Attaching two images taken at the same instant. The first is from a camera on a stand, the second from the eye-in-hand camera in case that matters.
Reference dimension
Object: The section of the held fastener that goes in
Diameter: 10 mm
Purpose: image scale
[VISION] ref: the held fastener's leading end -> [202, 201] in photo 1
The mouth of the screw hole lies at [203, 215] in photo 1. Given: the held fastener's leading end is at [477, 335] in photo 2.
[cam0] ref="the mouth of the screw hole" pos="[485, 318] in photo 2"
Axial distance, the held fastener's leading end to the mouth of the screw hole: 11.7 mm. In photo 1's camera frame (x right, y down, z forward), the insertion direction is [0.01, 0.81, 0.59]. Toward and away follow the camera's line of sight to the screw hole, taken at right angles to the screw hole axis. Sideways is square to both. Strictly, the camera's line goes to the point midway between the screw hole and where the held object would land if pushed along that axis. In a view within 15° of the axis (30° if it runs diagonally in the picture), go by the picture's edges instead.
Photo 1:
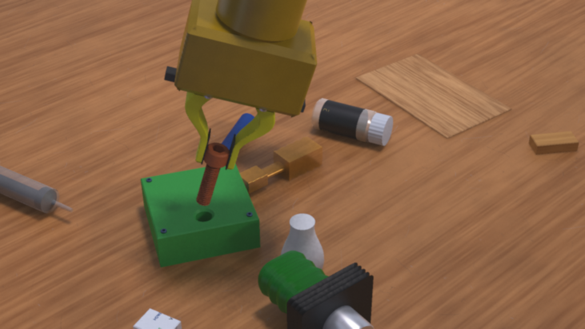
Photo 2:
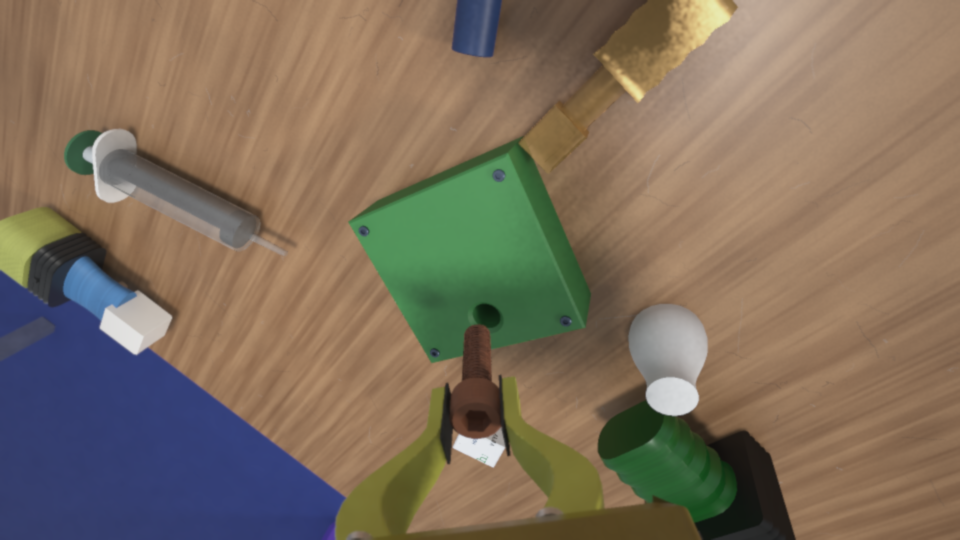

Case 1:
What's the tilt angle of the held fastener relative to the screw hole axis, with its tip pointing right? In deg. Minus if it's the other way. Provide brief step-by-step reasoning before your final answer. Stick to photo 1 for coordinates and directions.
Tip at [202, 201]
30 mm back along its center line: [213, 166]
If it were straight, that would be at [200, 165]
The difference has a component of 13.1 px right
At about 1.53 px/mm, that's 13.1 / 1.53 = 8.6 mm
Its rear end leans asin(8.6 / 30) = 17° that way, so its tip points left
Final answer: -17
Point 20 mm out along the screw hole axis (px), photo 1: [201, 191]
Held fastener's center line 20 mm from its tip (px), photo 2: [476, 368]
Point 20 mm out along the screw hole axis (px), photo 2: [470, 348]
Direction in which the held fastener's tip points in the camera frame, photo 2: [0.00, -0.42, 0.91]
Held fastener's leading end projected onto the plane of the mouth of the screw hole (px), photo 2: [485, 317]
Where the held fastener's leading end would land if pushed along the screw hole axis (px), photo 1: [204, 214]

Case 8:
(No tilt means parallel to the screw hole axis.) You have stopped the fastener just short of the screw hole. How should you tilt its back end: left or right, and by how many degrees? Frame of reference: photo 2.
Left, 14°

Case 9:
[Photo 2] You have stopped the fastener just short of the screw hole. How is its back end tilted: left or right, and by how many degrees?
Right, 14°
